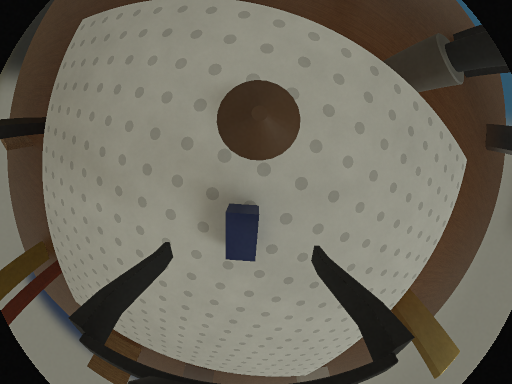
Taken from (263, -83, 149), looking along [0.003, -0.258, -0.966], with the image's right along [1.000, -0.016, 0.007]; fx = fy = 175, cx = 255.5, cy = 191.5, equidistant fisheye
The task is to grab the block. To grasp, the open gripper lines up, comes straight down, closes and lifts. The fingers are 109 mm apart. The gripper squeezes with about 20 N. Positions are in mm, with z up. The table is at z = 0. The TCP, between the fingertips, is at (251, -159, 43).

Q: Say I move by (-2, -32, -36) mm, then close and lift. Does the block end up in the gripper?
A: No

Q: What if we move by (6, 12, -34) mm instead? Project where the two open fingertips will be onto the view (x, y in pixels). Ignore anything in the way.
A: (189, 219) and (309, 220)

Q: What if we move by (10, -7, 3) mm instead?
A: (183, 260) and (324, 261)
